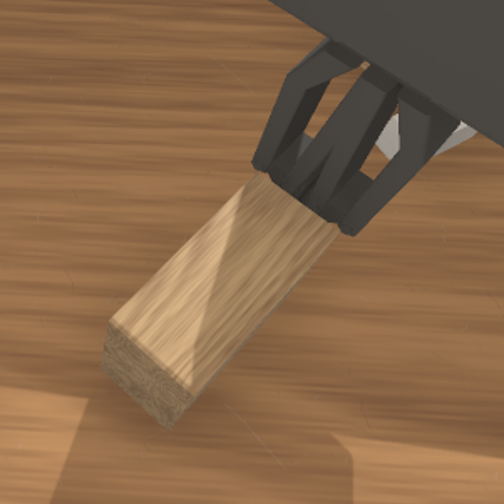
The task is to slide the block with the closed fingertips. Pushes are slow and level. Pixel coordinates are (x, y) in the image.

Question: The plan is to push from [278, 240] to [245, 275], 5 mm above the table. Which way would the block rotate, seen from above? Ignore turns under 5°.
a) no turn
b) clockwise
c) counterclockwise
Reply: a
